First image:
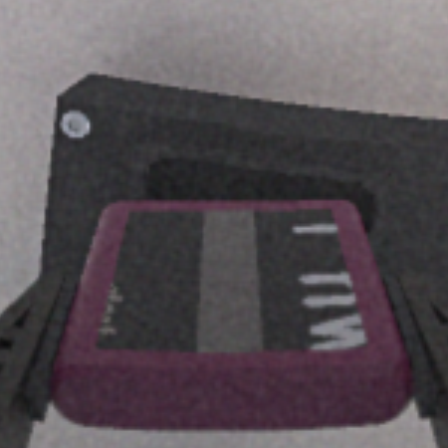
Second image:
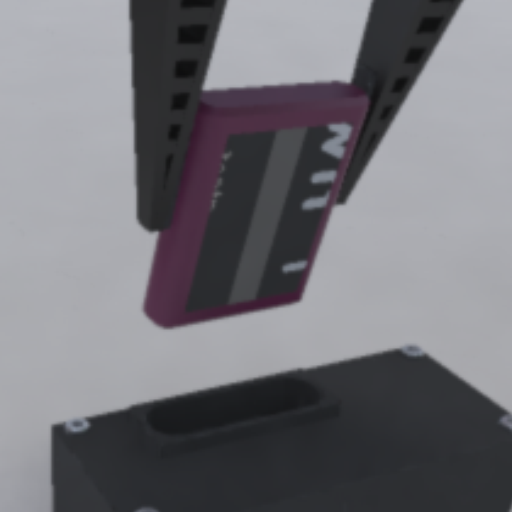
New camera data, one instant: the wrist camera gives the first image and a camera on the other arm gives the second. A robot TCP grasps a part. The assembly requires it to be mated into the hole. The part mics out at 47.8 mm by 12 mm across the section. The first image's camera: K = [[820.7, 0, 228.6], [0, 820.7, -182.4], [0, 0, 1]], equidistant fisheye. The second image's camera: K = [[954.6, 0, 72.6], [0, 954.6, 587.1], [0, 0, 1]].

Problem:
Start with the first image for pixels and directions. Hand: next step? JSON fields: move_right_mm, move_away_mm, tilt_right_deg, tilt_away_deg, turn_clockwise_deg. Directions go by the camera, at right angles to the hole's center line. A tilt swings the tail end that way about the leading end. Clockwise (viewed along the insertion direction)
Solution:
{"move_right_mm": 4.6, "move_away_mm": 4.5, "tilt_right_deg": -6, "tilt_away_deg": -7, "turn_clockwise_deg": 8}
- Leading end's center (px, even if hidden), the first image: (230, 226)
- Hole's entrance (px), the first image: (257, 205)
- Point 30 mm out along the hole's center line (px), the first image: (250, 258)
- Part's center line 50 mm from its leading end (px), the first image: (231, 397)
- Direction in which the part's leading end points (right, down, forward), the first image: [0.00, 0.00, 1.00]
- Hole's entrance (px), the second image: (235, 403)
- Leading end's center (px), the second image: (223, 307)
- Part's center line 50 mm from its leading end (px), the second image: (280, 104)
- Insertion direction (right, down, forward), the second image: [0.00, 0.74, 0.67]
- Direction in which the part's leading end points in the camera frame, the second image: [-0.14, 0.68, 0.72]
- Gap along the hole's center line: 27 mm
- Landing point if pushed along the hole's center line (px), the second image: (212, 398)
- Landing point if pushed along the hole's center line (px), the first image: (239, 183)

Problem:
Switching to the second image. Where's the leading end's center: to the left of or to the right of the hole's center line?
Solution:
Left

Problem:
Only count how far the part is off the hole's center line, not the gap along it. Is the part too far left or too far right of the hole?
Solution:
left
